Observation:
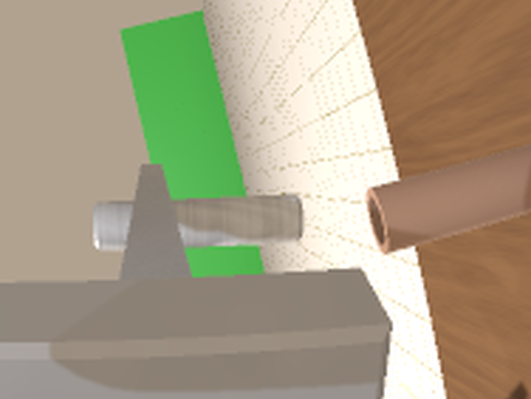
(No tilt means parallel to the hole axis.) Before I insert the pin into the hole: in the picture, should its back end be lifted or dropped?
Dropped
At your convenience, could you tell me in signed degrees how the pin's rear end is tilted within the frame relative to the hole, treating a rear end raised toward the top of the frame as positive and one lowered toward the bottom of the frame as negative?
+11°
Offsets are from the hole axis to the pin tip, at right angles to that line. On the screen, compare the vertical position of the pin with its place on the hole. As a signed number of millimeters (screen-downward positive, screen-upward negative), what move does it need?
+5 mm
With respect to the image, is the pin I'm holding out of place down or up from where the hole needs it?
up
